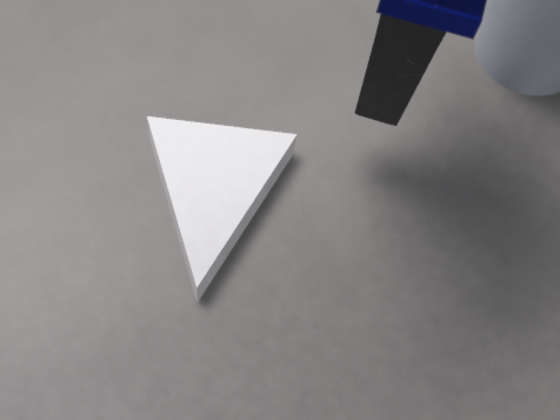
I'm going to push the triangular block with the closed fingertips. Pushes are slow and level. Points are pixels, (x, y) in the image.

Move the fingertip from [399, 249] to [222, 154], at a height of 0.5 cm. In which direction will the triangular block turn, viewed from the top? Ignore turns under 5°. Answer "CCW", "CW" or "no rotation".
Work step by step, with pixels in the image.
In the image, it goes mostly left.
The center of mass is at [213, 185].
The push's line passes above the center of mass.
Pushing left, above the center of mass, turns it counterclockwise.
Answer: CCW
